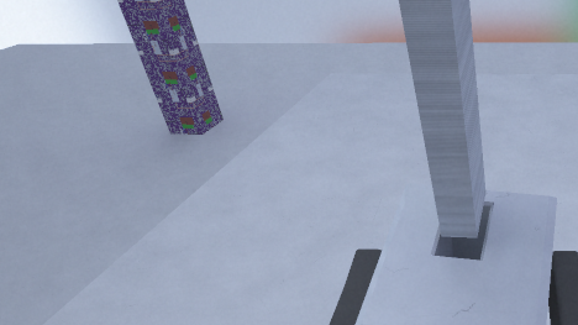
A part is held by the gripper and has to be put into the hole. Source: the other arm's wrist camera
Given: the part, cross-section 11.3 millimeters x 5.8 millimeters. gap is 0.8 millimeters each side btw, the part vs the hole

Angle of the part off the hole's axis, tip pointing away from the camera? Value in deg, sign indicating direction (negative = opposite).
-1

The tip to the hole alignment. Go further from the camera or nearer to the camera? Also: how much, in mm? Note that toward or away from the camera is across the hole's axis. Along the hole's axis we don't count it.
2.0 mm nearer

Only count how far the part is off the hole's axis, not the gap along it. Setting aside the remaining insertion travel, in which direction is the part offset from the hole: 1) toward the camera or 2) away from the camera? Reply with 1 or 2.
2

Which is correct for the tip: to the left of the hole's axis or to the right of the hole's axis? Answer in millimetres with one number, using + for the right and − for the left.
0.2

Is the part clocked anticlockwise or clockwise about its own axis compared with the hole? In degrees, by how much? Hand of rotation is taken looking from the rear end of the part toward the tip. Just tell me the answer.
1° anticlockwise

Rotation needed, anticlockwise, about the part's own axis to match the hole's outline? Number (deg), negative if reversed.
-1

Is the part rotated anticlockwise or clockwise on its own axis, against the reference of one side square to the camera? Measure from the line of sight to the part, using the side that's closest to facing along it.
Clockwise

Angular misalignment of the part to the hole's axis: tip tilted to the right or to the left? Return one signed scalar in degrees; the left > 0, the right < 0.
-3

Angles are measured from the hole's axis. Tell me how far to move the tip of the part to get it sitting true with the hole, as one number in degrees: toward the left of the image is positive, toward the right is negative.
3°

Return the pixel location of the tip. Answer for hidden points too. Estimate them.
[464, 213]

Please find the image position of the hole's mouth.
[463, 227]

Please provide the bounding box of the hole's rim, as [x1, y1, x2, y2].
[434, 199, 491, 258]

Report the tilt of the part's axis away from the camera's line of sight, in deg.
49

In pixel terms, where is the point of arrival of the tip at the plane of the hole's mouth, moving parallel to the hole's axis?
[464, 219]

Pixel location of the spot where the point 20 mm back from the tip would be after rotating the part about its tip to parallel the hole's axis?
[459, 104]

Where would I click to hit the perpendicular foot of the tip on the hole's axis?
[463, 221]

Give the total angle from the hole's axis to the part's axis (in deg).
4
